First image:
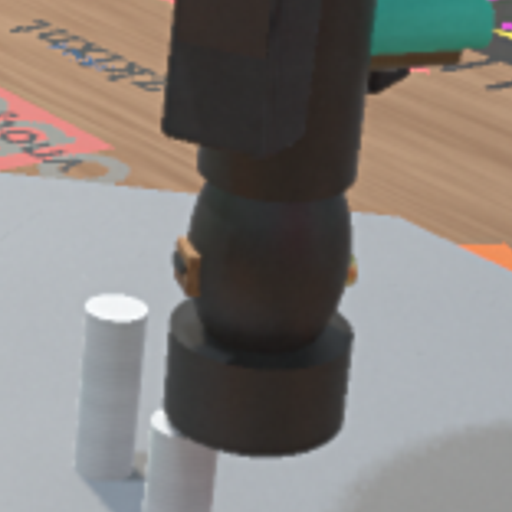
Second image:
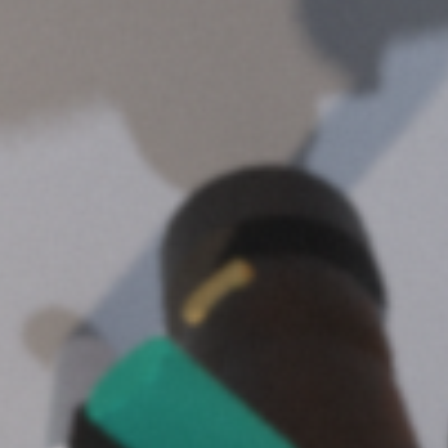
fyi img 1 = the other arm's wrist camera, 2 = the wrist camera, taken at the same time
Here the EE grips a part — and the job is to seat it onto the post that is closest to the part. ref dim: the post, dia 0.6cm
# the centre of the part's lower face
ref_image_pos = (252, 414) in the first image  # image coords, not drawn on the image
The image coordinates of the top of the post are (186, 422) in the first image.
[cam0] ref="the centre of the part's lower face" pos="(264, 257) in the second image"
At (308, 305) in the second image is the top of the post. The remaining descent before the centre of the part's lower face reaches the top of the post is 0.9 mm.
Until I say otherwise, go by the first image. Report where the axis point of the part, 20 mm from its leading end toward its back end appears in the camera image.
(272, 206)
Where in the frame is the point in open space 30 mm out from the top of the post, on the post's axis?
(219, 98)
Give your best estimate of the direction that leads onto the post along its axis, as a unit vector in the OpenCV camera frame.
[-0.01, 0.91, 0.42]
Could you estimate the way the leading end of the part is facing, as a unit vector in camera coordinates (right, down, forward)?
[0.02, 0.89, 0.46]
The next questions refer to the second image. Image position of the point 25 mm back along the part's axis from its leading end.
(305, 442)
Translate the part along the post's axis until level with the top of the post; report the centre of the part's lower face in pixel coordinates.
(264, 251)
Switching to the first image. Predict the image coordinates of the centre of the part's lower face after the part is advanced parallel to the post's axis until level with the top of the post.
(251, 423)
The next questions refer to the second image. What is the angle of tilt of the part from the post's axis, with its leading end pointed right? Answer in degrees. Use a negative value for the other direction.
-3
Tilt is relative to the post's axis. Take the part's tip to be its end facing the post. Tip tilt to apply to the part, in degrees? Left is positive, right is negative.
-3°
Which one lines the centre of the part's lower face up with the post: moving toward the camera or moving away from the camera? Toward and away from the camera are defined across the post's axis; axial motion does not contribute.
away
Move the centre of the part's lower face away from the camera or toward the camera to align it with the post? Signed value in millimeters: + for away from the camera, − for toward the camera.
5.0
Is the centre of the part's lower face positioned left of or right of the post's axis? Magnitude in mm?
left, 2.7 mm
